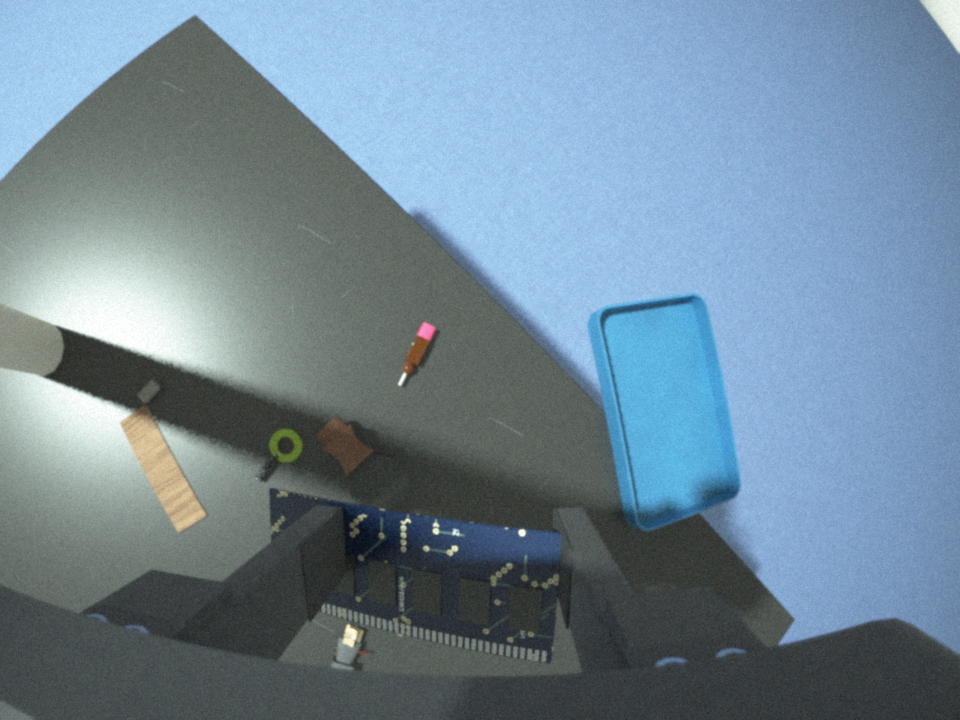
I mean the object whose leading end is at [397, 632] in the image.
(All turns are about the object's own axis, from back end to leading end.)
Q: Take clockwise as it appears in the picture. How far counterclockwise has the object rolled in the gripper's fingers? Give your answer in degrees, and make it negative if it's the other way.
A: -17
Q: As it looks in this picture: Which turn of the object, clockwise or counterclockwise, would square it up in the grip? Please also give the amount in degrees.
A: Counterclockwise, 17 degrees
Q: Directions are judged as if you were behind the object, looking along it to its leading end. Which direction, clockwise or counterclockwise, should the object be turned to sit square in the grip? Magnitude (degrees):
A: Counterclockwise, 17 degrees
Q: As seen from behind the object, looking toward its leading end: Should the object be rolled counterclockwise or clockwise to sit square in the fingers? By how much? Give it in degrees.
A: Counterclockwise, 17 degrees
